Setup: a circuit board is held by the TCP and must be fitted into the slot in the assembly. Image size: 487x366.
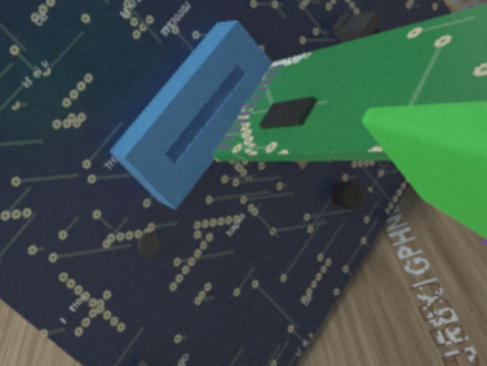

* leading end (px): (246, 109)
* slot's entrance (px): (207, 112)
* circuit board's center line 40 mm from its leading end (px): (470, 74)
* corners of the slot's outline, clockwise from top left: (238, 64), (246, 73), (175, 163), (165, 154)
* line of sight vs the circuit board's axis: 38°
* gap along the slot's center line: 10 mm
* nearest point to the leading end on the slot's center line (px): (240, 118)
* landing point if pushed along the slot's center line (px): (212, 104)
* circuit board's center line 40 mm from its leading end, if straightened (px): (483, 143)

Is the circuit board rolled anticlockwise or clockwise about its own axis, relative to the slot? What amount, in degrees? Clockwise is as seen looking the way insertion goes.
0°

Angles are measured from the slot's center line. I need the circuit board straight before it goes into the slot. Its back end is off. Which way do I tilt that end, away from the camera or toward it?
Away from the camera.

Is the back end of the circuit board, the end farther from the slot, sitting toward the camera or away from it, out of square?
Toward the camera

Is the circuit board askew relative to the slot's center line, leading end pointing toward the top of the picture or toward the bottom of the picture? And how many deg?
down, 11°

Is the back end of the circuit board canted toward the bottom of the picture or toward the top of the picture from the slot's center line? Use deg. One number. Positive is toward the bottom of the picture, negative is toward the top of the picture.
-11

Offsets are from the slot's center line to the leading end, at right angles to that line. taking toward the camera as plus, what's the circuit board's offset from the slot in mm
-1 mm

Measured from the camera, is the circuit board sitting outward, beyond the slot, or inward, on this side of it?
Outward
